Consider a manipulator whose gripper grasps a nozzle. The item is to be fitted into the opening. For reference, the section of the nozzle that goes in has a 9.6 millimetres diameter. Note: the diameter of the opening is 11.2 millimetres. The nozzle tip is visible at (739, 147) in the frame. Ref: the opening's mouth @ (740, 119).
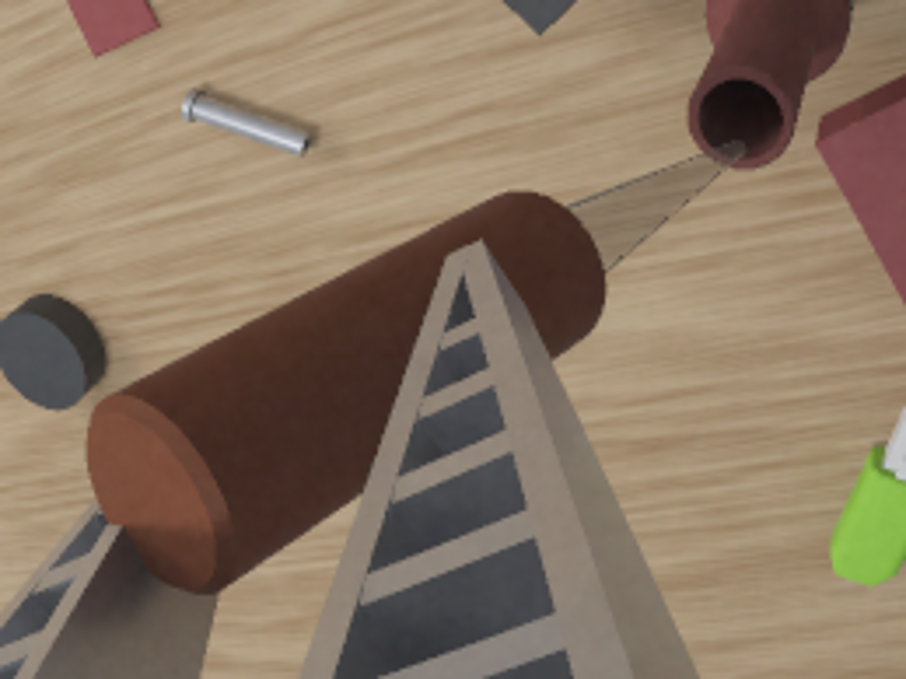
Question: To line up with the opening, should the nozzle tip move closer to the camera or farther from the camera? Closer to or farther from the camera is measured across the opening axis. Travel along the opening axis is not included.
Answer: closer
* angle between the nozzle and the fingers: 33 degrees
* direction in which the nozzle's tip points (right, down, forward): [0.62, -0.38, 0.69]
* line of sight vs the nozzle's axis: 30 degrees
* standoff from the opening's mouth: 6.4 mm
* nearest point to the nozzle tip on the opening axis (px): (734, 136)
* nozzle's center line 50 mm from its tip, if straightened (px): (668, 342)
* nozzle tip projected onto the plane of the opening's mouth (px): (745, 130)
